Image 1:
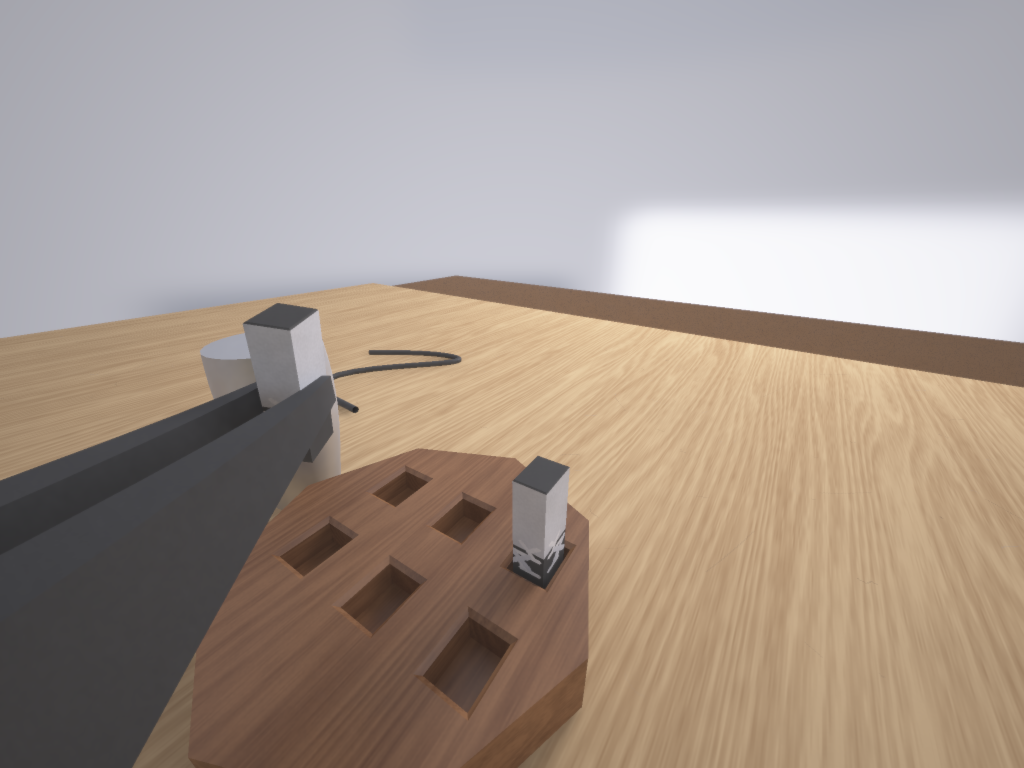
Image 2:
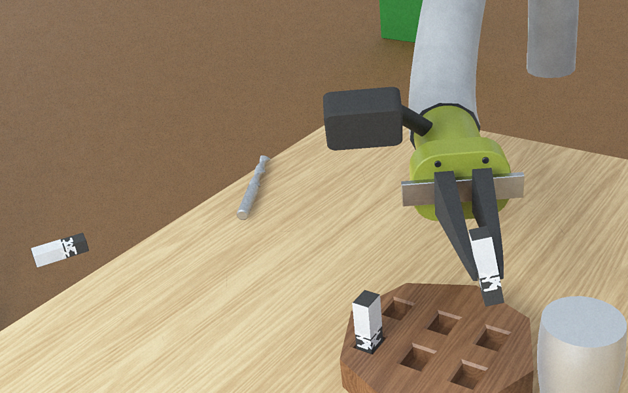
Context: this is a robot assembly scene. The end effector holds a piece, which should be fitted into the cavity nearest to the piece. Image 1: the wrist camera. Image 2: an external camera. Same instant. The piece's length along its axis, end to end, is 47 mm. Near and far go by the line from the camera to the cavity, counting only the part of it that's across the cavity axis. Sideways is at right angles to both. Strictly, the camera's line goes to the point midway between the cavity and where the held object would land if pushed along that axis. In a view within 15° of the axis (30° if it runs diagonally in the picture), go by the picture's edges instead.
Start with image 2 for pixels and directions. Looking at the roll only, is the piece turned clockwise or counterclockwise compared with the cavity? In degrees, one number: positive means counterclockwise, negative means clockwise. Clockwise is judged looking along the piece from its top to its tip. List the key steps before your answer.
Across its tip, its midline runs from (484, 300) to (501, 297)
Matched to the cavity, that would run from (484, 297) to (500, 299)
So it's rolled about 32° counterclockwise
=> 32

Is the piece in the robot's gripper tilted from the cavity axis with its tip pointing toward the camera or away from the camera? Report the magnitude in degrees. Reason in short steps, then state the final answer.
If it were straight, the piece would be seen about 53° from end-on
It's seen about 59° from end-on
Its top leans 59 - 53 = 6° away from the camera, so its tip points toward the camera
=> Toward, 6°

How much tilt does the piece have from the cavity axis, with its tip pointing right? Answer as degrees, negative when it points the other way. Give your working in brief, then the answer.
Tip at (492, 298)
30 mm back along its center line: (484, 256)
If it were straight, that would be at (493, 258)
The difference has a component of 9.2 px left
At about 1.69 px/mm, that's 9.2 / 1.69 = 5.4 mm
Its top leans asin(5.4 / 30) = 10° that way, so its tip points right
=> 10

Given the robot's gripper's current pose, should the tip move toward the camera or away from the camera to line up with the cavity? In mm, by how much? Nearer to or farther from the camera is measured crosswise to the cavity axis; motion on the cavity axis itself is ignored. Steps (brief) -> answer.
Image 2: tip at (492, 298), cavity at (491, 337)
Image 1: tip at (305, 445), cavity at (316, 544)
Let g be the gap along the axis, d the offset away from image 2's camera, and s the offset to the right in image 2
s ≈ 0.1 mm
In image 2 it looks 24.0 mm out along the axis: 0.77 g + 0.64 d = 24.0
In image 1 it looks 31.4 mm out along the axis: 0.75 g - 0.45 d + 0.48 s = 31.4
Solving: g = 37.3 mm, d = -7.4 mm
=> Away, 7.4 mm

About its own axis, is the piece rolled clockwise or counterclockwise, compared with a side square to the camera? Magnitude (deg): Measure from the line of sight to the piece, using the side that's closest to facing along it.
Counterclockwise, 4°
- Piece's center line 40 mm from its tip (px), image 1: (286, 337)
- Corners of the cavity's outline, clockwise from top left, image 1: (278, 553), (328, 519), (352, 535), (302, 573)
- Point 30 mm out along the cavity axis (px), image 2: (492, 301)
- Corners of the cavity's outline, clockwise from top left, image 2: (486, 326), (508, 332), (497, 349), (475, 342)
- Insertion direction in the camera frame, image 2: [0.10, 0.87, 0.49]
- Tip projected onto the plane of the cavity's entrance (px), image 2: (491, 345)
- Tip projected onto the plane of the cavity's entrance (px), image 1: (329, 529)

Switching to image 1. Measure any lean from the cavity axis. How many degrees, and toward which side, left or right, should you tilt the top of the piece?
4 degrees, left

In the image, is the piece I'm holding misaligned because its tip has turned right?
No
